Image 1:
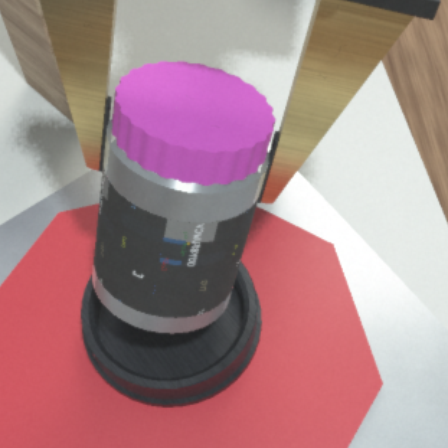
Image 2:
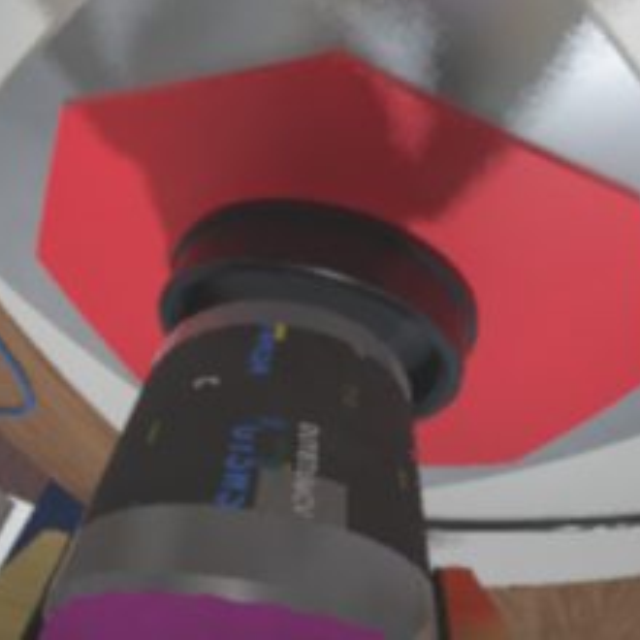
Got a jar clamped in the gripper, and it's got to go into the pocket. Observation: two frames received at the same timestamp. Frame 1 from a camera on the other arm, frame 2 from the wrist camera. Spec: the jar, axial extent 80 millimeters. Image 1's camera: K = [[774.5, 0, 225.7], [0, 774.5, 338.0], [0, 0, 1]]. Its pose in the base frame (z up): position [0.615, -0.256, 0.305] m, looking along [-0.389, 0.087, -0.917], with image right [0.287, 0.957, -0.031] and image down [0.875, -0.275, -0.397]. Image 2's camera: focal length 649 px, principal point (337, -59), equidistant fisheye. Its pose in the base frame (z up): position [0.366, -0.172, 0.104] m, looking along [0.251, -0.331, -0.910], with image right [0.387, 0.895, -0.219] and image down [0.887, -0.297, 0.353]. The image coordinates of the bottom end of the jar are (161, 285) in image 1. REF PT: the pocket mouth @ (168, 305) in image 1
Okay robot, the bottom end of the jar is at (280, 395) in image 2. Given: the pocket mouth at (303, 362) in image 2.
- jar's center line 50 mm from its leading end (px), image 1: (181, 180)
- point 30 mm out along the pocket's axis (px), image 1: (160, 269)
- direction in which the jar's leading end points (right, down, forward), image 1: [-0.20, 0.66, 0.72]
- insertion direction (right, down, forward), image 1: [0.03, 0.40, 0.92]
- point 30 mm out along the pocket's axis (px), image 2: (265, 476)
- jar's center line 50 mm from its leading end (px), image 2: (250, 584)
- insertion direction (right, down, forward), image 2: [0.22, -0.35, 0.91]
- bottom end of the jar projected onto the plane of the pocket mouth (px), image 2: (294, 353)
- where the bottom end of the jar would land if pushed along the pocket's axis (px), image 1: (164, 298)
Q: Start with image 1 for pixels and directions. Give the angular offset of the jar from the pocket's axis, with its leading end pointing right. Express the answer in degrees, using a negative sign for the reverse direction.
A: -17
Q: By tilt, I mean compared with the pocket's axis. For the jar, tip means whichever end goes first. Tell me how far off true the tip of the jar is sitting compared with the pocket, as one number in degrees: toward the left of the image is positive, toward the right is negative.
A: 17°
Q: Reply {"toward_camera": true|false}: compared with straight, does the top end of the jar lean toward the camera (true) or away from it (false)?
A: {"toward_camera": false}
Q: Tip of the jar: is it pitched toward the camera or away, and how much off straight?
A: Toward, 16°
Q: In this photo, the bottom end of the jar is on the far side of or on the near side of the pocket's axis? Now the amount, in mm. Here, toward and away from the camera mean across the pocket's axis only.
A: far side, 3.5 mm
